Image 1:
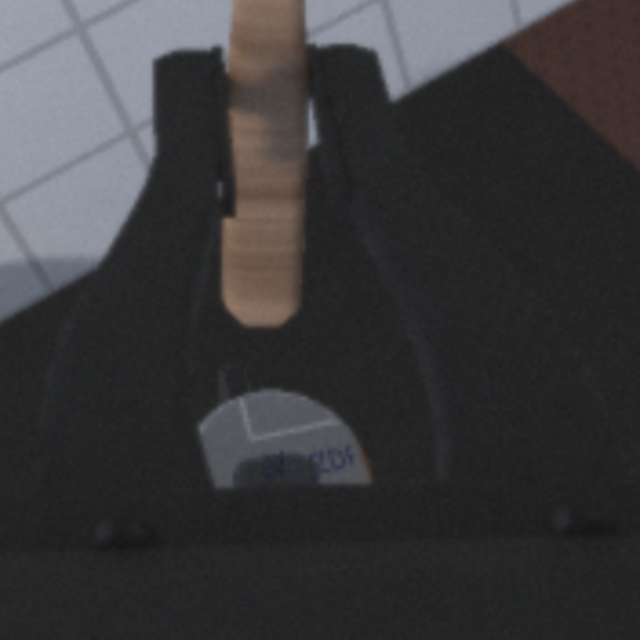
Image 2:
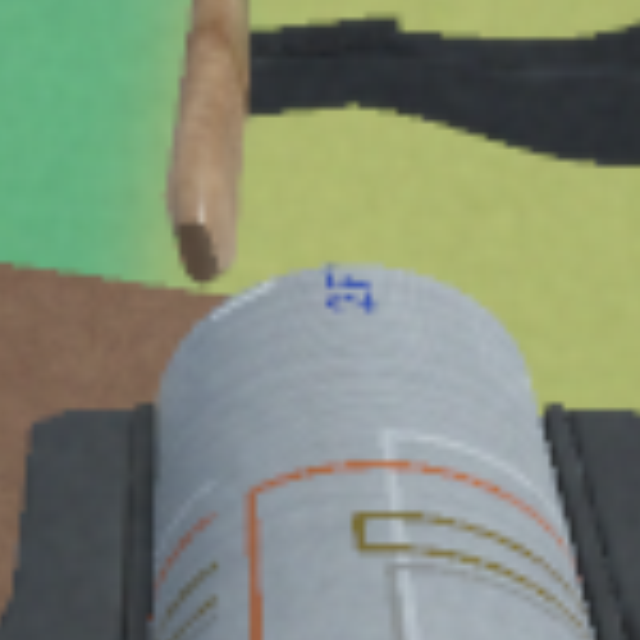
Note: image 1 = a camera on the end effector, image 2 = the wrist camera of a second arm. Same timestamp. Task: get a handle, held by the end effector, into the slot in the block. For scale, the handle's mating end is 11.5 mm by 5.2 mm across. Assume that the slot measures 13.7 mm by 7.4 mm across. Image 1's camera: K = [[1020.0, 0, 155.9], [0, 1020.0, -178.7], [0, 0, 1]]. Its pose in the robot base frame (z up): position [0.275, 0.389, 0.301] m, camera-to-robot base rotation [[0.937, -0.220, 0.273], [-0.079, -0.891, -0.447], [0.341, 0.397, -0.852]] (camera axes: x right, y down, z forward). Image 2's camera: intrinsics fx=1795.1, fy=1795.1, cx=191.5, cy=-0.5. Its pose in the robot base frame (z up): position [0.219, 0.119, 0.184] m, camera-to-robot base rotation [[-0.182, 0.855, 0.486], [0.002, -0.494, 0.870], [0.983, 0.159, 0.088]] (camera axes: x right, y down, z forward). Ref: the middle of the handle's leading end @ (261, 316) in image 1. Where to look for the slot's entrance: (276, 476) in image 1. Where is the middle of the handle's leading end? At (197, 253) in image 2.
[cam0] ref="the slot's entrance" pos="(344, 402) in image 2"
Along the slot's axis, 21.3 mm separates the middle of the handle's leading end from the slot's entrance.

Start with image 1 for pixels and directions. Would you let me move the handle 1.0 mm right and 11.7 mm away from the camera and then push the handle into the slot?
Not yet. That move goes the wrong way. Swing the handle's rear end 3° left and 3° away from the camera, pivoting on its leading end. Roll it 12° counterclockwise, as seen from its rear end. Shift the handle 1.0 mm right and 11.7 mm towards the camera. Then slide it straight in.
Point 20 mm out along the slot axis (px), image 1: (272, 393)
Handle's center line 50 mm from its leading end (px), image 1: (267, 76)
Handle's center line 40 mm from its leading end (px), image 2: (219, 38)
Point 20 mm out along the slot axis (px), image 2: (328, 248)
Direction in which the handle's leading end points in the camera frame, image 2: [-0.06, 0.46, -0.88]
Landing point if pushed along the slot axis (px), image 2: (198, 417)
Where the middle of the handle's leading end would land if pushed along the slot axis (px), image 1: (266, 404)
